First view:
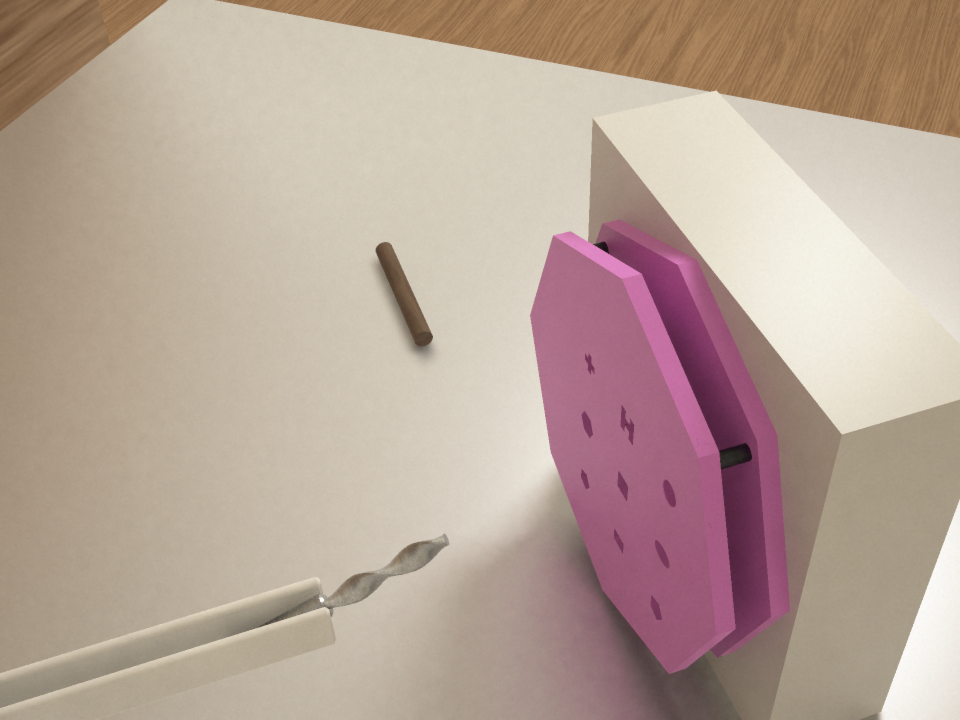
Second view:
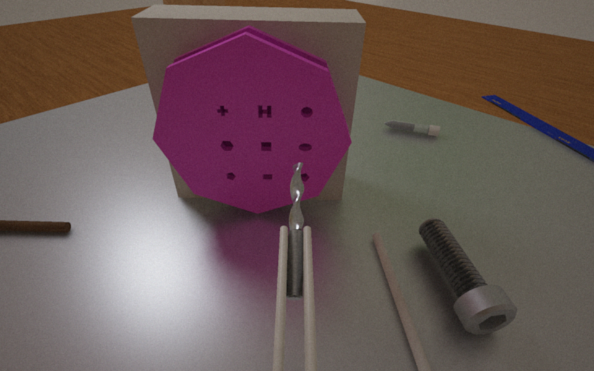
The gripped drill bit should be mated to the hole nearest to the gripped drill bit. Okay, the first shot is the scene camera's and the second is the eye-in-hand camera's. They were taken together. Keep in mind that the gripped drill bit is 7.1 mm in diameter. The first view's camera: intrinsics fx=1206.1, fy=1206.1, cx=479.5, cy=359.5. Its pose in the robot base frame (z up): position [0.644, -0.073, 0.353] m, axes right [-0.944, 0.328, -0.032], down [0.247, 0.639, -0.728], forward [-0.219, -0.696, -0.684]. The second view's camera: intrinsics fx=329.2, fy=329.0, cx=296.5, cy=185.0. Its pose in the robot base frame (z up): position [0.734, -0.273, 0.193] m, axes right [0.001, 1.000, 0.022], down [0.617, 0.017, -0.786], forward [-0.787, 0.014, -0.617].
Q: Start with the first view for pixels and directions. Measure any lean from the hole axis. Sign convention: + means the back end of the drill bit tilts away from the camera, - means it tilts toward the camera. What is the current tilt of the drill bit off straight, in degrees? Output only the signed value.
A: +18

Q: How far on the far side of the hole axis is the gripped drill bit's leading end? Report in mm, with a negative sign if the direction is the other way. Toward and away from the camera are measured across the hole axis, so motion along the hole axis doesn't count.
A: +3.3

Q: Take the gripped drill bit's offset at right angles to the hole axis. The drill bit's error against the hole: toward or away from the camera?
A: Away
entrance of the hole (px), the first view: (669, 493)
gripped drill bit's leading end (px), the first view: (446, 539)
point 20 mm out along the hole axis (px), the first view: (602, 513)
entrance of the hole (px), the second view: (306, 112)
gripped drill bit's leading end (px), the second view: (297, 165)
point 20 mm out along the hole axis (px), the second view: (307, 126)
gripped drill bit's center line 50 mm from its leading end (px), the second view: (295, 259)
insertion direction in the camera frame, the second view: [0.00, -0.62, 0.79]
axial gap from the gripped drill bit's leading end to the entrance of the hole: 62.9 mm
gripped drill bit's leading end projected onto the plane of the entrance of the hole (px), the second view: (297, 111)
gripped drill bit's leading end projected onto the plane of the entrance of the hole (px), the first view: (659, 476)

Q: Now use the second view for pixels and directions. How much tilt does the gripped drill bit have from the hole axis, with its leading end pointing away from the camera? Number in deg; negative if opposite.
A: -21

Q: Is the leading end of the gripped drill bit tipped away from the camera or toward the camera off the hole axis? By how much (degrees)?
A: toward, 21°

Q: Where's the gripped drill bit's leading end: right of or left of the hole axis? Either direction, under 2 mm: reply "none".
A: left

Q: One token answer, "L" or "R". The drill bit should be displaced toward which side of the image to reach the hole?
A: R
